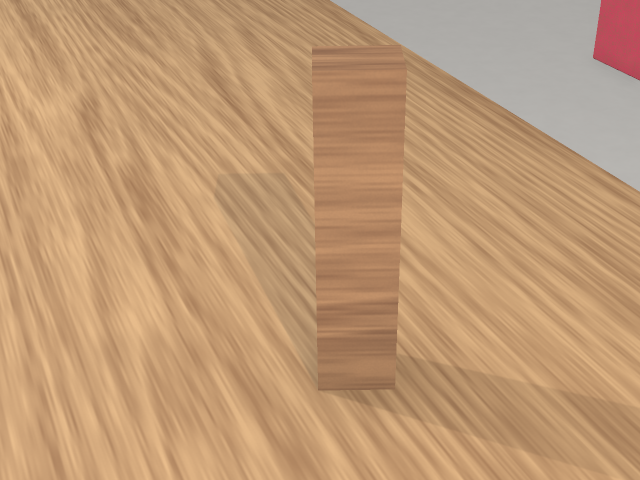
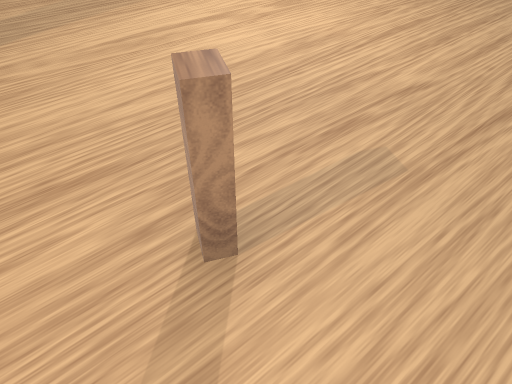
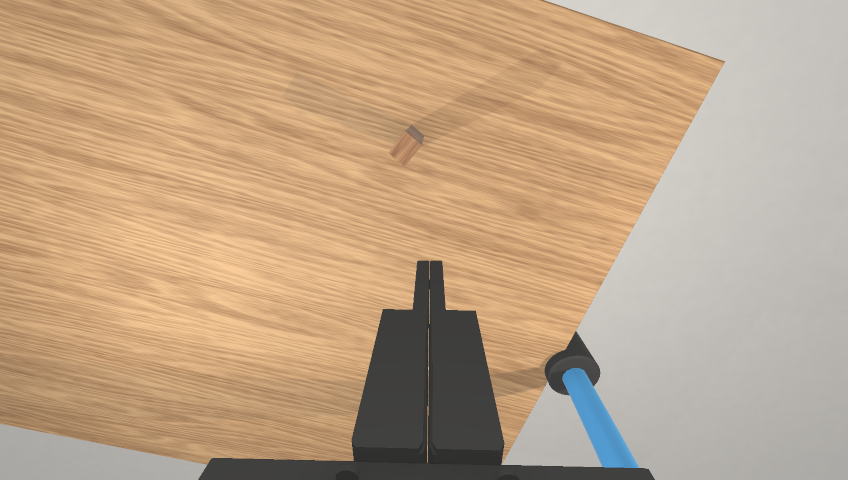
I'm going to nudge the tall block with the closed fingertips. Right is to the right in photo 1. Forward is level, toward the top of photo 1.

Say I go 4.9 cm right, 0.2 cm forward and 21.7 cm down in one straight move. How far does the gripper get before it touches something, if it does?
All the way
